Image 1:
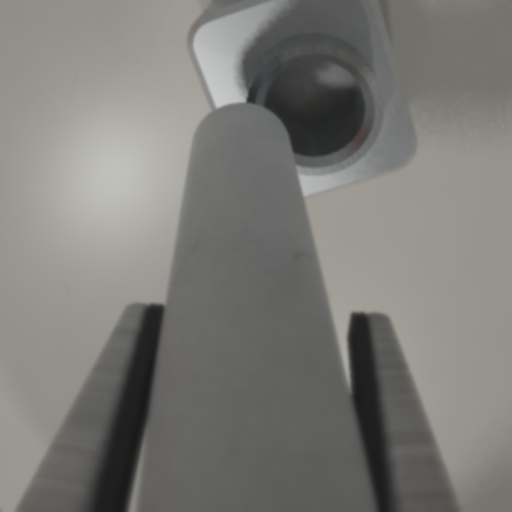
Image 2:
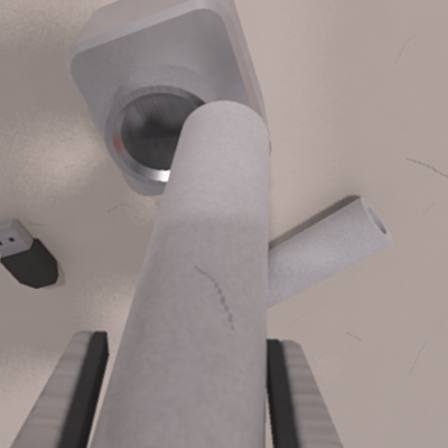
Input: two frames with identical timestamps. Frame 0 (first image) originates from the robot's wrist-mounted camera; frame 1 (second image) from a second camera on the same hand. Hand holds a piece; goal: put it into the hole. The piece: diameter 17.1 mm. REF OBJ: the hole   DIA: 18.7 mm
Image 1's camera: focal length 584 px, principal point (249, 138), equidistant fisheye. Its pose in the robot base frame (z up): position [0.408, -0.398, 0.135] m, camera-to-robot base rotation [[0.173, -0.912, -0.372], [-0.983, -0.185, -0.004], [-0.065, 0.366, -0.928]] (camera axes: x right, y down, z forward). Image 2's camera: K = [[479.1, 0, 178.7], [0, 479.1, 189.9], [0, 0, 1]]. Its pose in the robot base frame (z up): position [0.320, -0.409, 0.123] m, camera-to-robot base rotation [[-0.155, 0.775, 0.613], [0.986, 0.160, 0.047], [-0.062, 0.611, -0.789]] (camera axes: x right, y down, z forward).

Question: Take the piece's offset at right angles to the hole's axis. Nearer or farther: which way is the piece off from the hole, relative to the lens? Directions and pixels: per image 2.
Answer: Nearer
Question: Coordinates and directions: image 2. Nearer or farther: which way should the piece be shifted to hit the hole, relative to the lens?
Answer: Farther
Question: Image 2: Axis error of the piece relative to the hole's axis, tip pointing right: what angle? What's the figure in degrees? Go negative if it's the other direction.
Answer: 5
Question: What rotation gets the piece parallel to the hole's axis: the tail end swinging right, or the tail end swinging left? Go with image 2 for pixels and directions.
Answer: right
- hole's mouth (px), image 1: (314, 112)
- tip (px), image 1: (240, 149)
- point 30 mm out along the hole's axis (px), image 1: (323, 186)
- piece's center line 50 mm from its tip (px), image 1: (248, 347)
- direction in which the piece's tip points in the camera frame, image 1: [-0.03, -0.36, 0.93]
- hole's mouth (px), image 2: (163, 139)
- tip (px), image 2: (224, 140)
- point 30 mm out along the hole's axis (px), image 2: (146, 236)
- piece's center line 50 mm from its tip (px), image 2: (189, 374)
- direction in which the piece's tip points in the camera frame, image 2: [0.15, -0.61, 0.78]
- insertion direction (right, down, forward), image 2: [0.06, -0.61, 0.79]
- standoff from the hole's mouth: 7.3 mm
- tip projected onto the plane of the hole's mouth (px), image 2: (224, 121)
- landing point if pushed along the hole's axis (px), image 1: (244, 134)
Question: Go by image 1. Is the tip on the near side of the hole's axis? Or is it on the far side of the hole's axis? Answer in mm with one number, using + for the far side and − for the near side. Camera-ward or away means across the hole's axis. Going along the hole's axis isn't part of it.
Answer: 4.9
